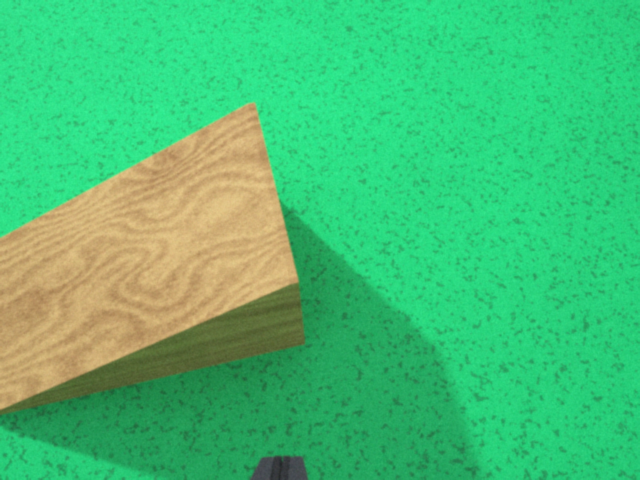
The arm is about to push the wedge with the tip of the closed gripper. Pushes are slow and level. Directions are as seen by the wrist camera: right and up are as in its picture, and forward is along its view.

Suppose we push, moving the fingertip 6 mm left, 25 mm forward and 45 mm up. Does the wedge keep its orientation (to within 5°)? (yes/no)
no

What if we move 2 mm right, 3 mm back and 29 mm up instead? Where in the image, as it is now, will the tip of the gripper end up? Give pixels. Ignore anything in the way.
[292, 339]

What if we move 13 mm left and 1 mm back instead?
[223, 466]

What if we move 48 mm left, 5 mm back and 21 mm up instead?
[58, 375]

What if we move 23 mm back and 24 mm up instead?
[275, 382]
